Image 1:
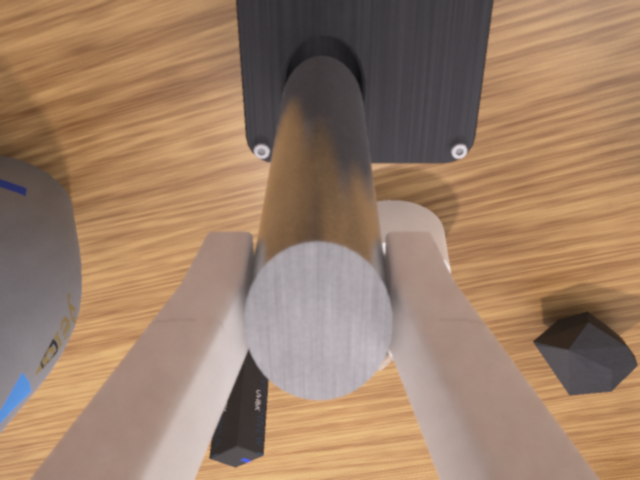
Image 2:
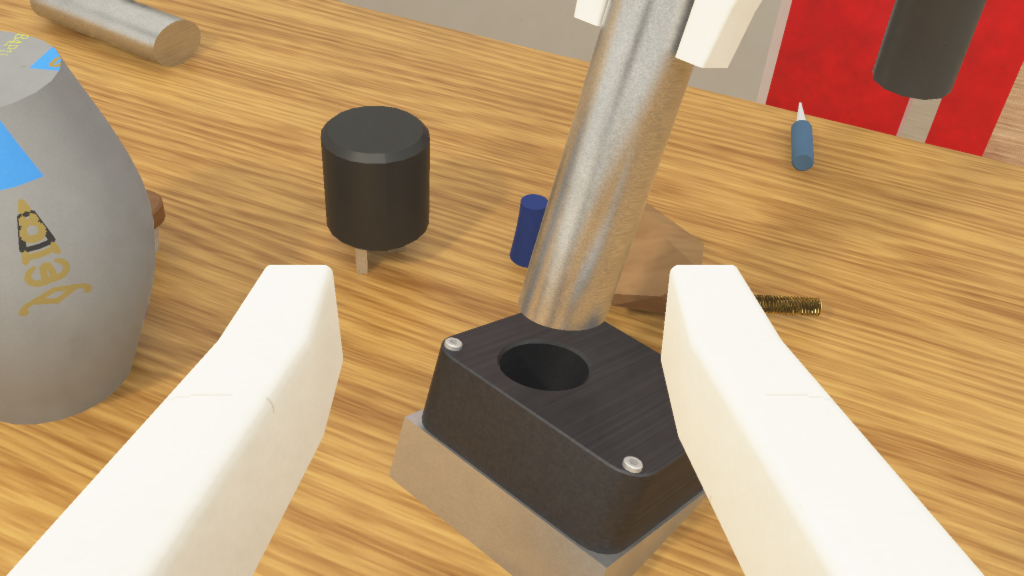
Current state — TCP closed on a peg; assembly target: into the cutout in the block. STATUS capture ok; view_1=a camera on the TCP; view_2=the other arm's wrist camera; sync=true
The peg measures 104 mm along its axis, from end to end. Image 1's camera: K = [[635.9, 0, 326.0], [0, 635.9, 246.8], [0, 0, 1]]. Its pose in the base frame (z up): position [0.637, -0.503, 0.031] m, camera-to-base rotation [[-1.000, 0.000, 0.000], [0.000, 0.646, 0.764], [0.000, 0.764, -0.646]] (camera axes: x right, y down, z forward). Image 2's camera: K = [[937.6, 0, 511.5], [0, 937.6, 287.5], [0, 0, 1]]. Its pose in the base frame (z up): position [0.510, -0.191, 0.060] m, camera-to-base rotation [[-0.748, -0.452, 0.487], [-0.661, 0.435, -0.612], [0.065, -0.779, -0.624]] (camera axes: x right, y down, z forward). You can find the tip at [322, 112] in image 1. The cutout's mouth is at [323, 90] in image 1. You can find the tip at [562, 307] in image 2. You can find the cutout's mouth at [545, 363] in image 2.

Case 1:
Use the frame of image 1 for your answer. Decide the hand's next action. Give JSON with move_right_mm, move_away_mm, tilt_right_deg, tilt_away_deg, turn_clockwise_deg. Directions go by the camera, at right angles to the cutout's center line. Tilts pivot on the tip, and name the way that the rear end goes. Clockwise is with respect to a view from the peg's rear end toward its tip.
{"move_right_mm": 0.4, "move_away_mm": 0.0, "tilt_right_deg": 0, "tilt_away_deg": 0, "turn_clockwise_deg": 0}
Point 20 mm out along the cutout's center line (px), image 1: [323, 111]
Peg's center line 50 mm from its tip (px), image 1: [320, 185]
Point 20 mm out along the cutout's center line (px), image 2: [563, 310]
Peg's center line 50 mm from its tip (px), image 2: [611, 159]
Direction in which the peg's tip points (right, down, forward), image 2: [-0.26, 0.87, 0.41]
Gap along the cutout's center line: 21 mm
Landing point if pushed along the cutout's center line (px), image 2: [544, 363]
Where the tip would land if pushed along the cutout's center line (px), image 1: [322, 90]

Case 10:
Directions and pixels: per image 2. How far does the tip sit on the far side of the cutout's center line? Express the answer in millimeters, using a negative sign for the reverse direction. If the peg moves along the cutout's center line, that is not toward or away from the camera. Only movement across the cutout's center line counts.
0

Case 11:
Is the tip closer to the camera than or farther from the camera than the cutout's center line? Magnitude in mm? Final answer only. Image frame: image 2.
0 mm
